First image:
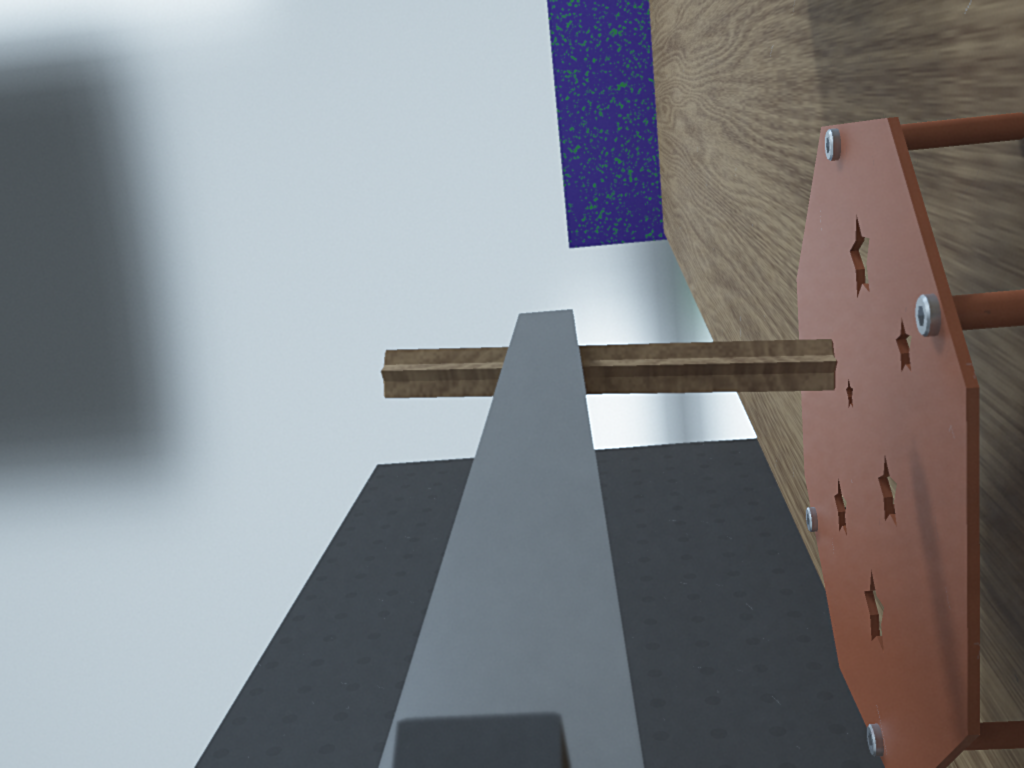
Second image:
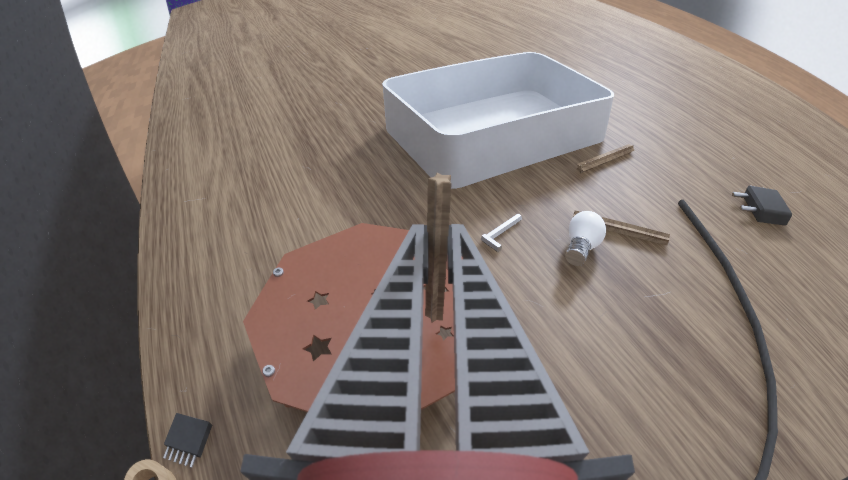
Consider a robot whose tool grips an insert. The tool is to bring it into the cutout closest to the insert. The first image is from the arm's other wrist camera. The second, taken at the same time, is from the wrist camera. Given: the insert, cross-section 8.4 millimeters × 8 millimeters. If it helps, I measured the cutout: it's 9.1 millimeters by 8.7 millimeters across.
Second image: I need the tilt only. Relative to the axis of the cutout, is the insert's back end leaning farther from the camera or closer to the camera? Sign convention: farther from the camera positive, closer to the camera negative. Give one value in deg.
3
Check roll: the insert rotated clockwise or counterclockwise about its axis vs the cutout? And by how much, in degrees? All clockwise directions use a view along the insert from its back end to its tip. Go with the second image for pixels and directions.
Clockwise, 9°
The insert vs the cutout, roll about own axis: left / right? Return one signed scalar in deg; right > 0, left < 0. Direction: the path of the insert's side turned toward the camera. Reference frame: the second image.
-9
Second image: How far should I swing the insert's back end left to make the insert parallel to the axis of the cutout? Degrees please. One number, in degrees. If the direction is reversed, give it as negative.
2
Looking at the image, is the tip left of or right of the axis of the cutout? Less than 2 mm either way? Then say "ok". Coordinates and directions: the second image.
Left
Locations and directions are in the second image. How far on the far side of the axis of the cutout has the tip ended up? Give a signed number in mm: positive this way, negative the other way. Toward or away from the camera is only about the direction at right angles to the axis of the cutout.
1.9
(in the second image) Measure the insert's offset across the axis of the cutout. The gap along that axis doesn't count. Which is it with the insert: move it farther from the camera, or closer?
Move it closer to the camera, 1.9 mm.
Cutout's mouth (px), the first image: [904, 347]
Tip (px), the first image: [832, 366]
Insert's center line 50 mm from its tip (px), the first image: [525, 372]
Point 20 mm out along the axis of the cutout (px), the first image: [773, 357]
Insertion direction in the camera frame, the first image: [0.99, -0.08, -0.11]
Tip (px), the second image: [434, 316]
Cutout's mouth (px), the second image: [445, 332]
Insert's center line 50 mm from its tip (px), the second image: [438, 231]
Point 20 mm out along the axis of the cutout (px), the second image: [445, 306]
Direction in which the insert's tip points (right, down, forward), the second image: [-0.01, 0.75, 0.66]
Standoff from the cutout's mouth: 10.1 mm
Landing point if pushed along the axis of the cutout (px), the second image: [434, 329]
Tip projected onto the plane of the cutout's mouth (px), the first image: [897, 361]
